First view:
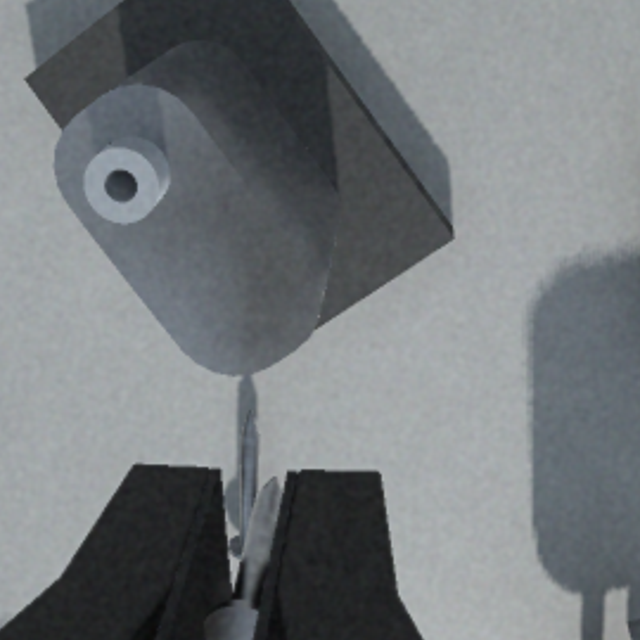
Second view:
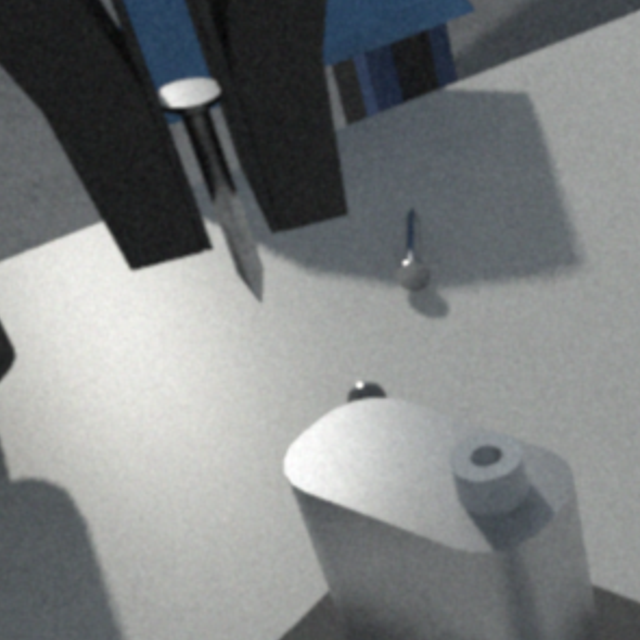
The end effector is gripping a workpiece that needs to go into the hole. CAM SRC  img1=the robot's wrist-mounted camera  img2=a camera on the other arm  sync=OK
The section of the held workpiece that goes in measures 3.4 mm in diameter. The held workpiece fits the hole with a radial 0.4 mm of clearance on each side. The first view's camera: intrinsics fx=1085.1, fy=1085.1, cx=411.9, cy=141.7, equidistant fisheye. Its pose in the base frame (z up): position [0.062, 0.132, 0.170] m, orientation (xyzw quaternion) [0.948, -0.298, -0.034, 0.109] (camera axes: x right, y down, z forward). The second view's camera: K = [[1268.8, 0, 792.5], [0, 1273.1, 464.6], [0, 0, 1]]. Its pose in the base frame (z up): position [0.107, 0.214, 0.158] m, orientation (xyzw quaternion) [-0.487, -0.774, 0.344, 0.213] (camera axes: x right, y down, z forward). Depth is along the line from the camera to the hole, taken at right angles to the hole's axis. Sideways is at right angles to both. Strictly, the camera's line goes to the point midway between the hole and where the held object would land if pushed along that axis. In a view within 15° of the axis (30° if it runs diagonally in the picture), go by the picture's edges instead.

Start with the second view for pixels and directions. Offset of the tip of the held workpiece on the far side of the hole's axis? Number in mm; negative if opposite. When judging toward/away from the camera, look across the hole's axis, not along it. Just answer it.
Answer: +31.0

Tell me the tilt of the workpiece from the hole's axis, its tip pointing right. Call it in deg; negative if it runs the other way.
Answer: 0

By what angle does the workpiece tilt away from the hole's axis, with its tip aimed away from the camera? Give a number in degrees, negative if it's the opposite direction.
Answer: 0
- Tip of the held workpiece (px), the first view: (275, 477)
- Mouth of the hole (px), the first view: (121, 185)
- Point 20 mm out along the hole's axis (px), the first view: (72, 237)
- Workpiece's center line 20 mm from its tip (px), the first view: (253, 575)
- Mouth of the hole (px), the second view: (485, 456)
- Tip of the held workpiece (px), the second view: (261, 301)
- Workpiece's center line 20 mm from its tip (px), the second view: (214, 169)
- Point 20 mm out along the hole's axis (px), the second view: (457, 330)
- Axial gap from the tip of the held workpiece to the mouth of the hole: 10.4 mm
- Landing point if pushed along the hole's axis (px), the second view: (282, 362)
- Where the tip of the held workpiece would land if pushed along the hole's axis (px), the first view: (284, 436)
